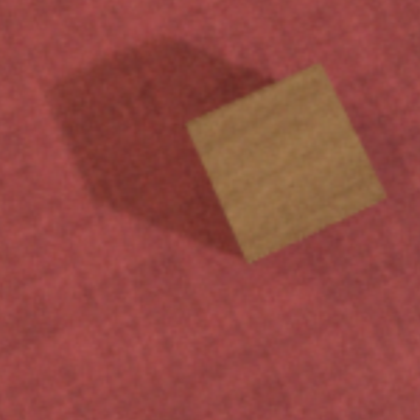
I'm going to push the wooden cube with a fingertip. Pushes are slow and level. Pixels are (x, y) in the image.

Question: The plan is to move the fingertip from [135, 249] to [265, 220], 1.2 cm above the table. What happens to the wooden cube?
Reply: It slides, and turns counterclockwise by about 30° (seen from above).
